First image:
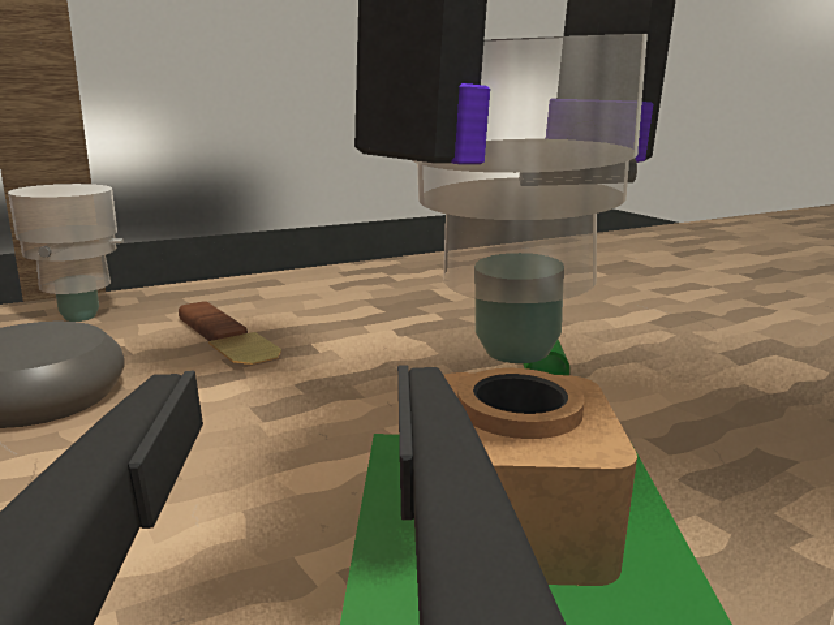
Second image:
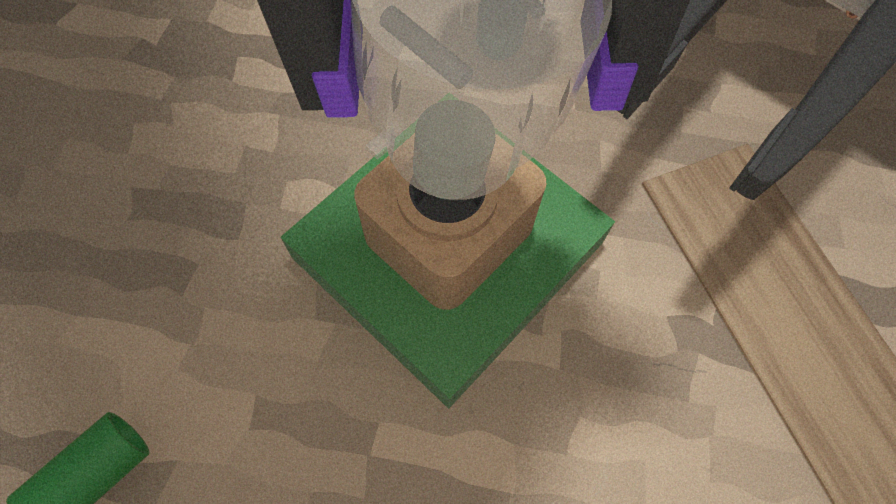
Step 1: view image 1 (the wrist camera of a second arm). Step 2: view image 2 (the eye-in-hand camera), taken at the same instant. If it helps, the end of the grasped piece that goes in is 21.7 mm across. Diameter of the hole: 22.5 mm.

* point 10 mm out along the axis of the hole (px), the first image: [523, 356]
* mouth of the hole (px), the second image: [447, 188]
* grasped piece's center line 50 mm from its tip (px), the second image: [467, 65]
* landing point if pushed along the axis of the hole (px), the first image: [514, 390]
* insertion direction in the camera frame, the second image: [-0.01, 0.40, 0.92]
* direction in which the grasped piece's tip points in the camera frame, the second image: [-0.09, 0.40, 0.91]
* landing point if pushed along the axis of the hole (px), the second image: [447, 194]
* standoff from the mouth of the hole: 11.2 mm
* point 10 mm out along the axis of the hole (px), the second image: [447, 172]
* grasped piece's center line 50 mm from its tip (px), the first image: [521, 152]
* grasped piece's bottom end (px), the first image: [517, 350]
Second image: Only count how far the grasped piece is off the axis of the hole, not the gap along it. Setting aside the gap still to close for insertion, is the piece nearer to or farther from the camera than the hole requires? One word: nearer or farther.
nearer
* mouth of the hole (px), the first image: [520, 392]
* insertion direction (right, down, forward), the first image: [-0.02, 0.95, 0.32]
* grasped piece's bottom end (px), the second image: [447, 176]
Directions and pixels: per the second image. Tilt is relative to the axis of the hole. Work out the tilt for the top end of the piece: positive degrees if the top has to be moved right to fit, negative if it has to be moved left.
-4°
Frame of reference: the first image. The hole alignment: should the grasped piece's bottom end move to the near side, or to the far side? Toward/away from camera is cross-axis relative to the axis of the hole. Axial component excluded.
near side
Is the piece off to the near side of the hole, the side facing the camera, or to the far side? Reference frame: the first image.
far
